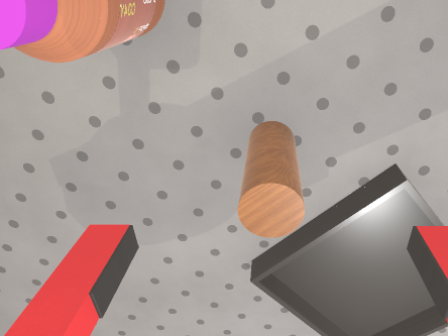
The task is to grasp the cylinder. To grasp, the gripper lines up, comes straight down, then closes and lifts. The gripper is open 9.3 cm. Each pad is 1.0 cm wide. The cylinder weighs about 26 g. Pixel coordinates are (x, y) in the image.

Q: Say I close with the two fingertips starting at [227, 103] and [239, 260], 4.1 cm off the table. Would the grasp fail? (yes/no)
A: yes
